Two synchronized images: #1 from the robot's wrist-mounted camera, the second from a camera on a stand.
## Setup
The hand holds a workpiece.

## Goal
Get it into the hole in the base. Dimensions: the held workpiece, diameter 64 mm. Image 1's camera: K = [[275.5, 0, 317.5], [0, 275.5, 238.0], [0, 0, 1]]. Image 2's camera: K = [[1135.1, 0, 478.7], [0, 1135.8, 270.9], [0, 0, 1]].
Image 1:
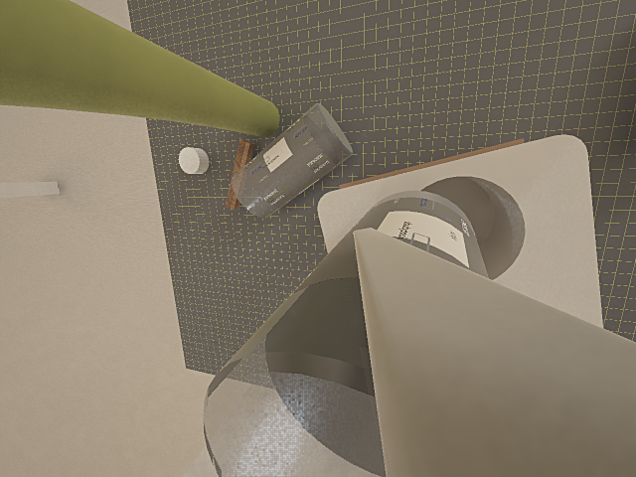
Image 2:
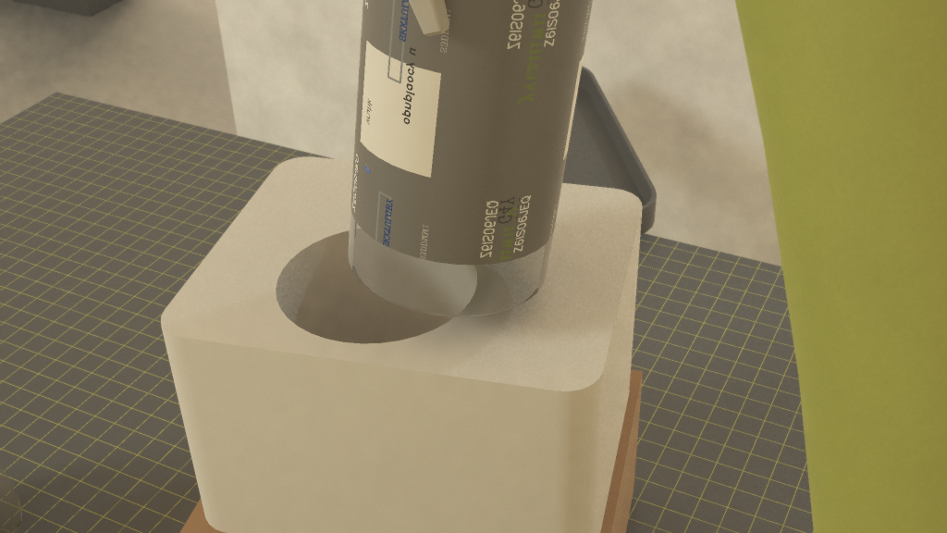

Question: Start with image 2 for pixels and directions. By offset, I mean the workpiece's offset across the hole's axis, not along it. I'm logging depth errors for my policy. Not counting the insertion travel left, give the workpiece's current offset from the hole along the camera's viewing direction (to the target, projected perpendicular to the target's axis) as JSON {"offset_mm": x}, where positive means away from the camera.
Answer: {"offset_mm": -8.9}
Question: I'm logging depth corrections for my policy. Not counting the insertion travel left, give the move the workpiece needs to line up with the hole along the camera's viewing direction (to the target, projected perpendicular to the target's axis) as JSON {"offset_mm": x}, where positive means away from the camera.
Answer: {"offset_mm": 8.9}
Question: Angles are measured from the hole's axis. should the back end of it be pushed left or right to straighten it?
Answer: left
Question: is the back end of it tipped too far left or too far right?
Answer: right
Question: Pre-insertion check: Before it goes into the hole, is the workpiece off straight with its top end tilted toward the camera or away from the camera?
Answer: Its top end is tilted 3° away from the camera.
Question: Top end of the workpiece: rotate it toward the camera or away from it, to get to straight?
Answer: Toward
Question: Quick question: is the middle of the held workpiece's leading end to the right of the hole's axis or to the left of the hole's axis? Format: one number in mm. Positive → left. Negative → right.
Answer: -23.3
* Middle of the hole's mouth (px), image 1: (456, 234)
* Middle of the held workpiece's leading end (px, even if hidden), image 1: (412, 244)
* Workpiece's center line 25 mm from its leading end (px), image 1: (407, 262)
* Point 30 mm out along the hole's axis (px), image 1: (466, 248)
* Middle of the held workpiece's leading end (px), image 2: (447, 264)
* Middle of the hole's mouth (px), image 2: (377, 280)
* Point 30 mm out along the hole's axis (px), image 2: (370, 203)
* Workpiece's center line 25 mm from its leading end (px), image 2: (455, 196)
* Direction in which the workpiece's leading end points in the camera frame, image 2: [-0.11, 0.85, 0.52]
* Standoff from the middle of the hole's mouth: 10.6 mm
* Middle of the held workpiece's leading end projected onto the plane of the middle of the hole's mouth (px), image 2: (448, 291)
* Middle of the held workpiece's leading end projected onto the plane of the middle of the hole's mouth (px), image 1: (412, 240)
